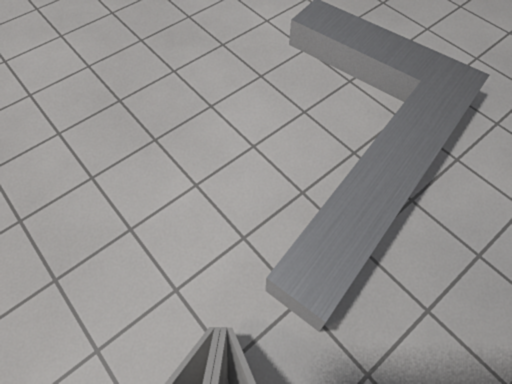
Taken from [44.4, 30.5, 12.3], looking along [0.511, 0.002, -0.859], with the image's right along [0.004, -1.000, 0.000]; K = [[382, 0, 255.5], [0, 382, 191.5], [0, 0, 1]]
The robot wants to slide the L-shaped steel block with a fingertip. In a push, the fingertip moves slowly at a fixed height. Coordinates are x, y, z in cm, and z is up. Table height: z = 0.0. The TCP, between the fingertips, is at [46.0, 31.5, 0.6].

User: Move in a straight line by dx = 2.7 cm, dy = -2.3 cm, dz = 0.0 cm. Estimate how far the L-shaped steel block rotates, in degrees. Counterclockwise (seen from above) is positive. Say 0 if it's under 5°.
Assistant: 0

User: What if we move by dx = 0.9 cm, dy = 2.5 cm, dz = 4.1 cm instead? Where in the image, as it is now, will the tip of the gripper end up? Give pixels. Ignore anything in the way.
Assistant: [84, 276]

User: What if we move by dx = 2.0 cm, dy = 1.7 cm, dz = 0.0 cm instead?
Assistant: [168, 283]
